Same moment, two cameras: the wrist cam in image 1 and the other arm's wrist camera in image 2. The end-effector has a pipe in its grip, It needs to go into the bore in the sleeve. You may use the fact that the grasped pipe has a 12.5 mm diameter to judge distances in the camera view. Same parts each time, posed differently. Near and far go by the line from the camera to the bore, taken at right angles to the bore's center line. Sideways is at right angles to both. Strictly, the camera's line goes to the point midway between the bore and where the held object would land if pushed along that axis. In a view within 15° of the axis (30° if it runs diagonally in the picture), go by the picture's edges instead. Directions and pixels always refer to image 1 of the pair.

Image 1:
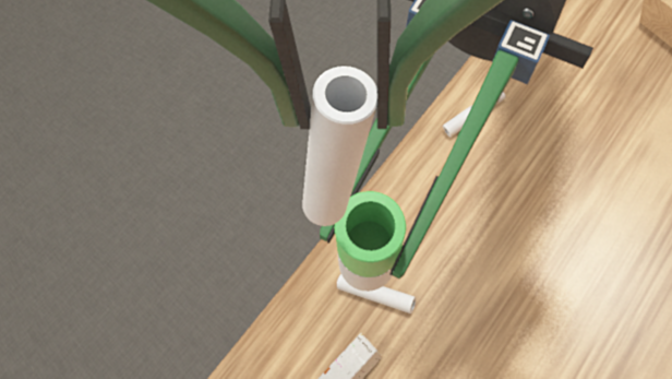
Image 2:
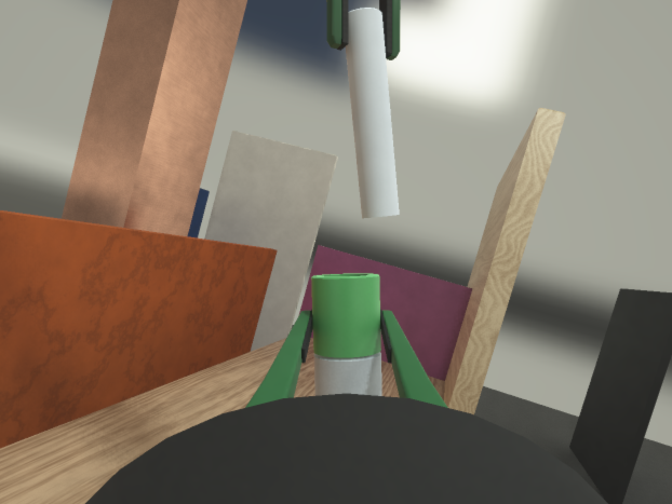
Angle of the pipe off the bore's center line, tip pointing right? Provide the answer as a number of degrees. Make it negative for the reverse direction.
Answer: -6
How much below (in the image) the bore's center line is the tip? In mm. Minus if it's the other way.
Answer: -1.0
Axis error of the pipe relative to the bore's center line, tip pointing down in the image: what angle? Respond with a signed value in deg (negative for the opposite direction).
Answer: 2
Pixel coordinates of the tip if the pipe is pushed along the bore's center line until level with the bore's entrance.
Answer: (327, 222)
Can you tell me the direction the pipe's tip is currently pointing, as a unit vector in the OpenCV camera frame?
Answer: [-0.12, 0.50, 0.85]

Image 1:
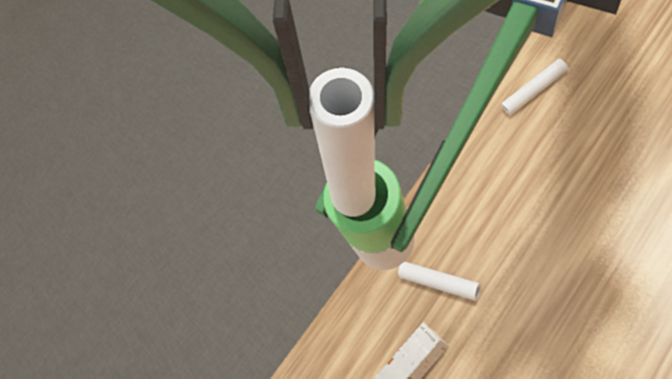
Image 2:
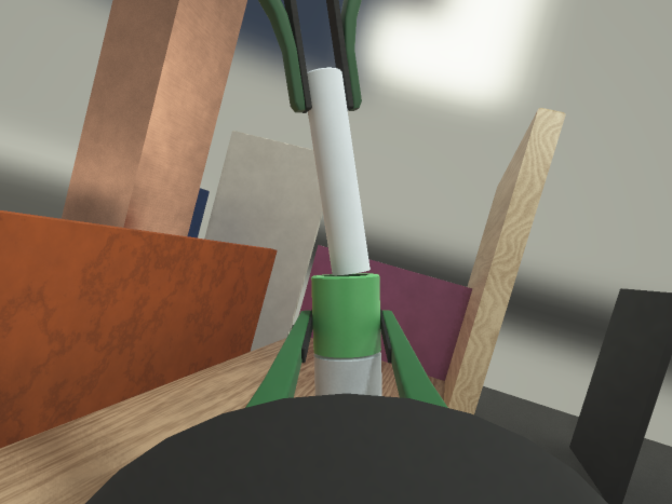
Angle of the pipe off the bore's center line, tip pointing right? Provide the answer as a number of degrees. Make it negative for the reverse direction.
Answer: -6
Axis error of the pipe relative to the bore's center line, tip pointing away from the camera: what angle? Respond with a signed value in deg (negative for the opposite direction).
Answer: 4
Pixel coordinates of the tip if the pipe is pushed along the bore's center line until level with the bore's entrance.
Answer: (353, 195)
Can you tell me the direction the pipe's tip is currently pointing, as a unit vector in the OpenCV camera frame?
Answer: [0.02, 0.46, 0.89]

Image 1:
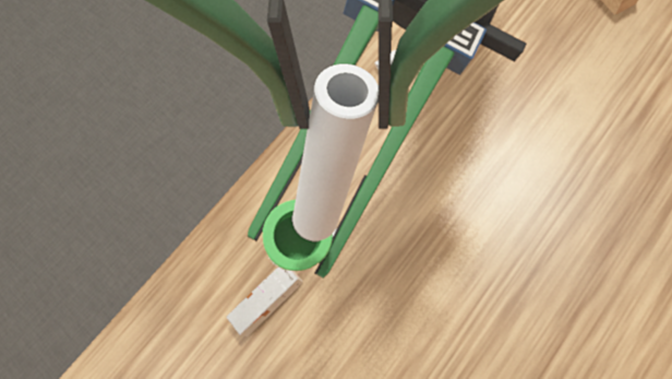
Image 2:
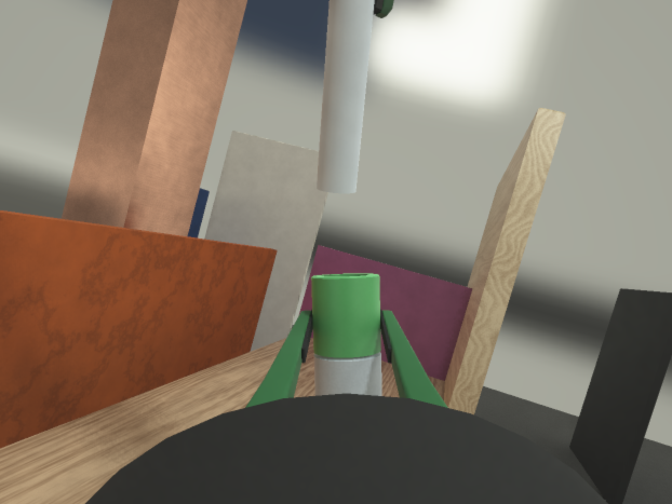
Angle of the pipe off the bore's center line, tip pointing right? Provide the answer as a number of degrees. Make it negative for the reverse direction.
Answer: -2
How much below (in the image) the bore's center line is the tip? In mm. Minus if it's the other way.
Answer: -2.6
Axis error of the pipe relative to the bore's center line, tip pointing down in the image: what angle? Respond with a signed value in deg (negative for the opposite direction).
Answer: 18
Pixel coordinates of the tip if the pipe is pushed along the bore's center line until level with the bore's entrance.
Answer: (310, 226)
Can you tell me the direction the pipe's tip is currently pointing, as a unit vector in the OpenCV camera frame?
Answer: [-0.16, 0.57, 0.80]

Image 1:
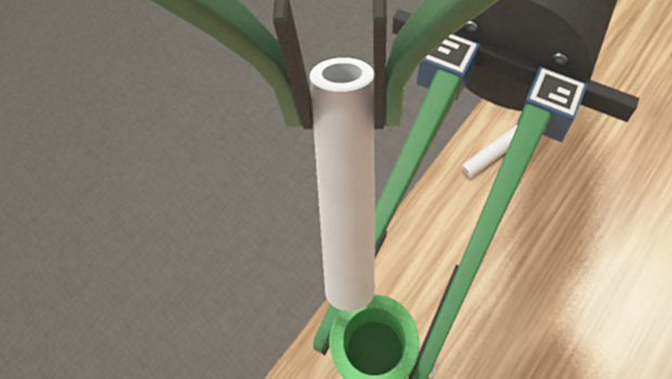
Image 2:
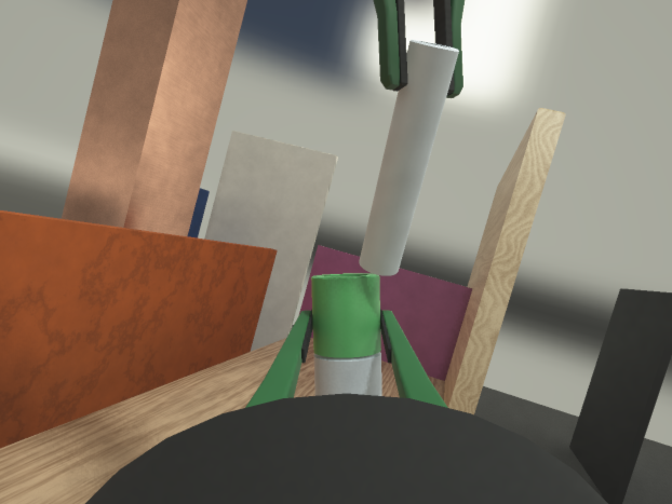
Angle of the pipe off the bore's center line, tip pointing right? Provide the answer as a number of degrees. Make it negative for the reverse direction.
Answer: 0
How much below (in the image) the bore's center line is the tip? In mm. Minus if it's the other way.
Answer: -11.5
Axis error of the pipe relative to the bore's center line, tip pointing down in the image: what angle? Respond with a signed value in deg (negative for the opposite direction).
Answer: 29
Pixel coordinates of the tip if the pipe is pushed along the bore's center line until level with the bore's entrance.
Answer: (350, 292)
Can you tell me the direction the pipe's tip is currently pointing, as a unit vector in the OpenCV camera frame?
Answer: [0.01, 0.85, 0.52]

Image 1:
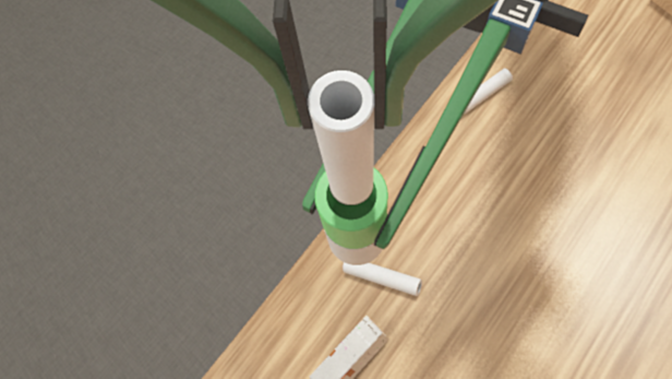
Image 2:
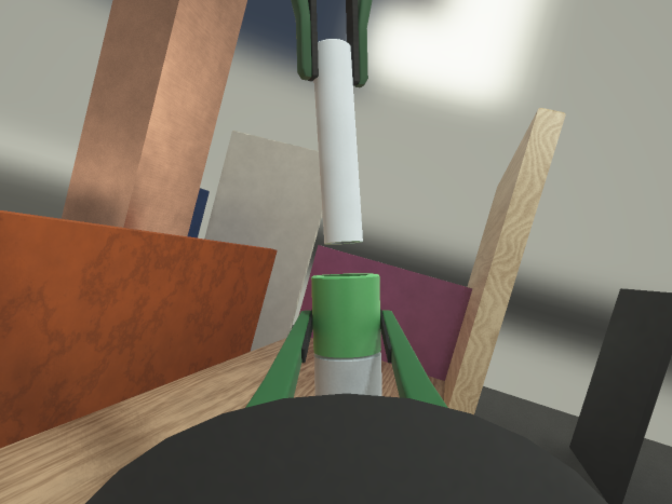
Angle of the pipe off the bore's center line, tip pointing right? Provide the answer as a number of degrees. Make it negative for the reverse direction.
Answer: 0
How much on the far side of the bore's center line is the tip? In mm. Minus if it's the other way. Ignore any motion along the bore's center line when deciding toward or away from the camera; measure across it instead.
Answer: 0.2
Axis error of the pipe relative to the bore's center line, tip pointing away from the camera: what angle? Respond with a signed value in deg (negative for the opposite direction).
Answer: 4
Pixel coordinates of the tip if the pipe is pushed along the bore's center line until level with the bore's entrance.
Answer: (352, 193)
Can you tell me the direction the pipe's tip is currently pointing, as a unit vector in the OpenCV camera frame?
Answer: [0.01, 0.40, 0.92]

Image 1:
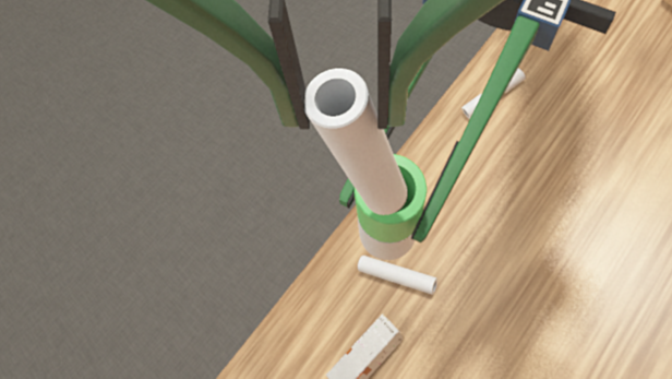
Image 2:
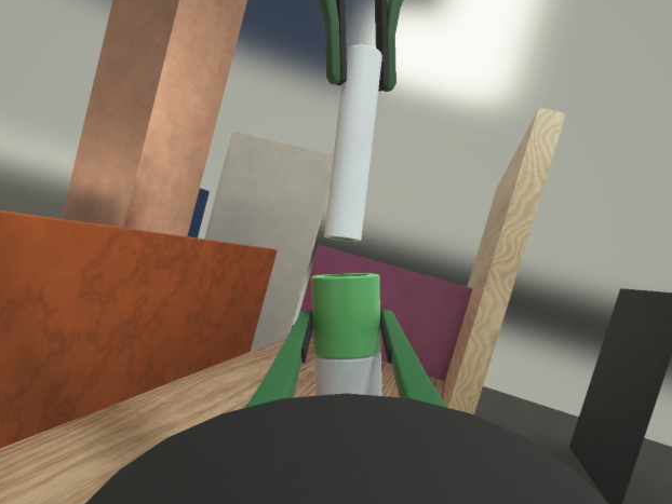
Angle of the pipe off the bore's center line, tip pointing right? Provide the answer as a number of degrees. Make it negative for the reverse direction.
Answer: 9
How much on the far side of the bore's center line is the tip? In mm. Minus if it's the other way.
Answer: -5.4
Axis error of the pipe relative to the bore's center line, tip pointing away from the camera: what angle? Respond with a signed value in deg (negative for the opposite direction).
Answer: 1
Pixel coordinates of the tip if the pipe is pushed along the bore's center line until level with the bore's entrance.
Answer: (384, 205)
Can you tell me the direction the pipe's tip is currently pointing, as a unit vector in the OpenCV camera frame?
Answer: [0.18, 0.45, 0.88]
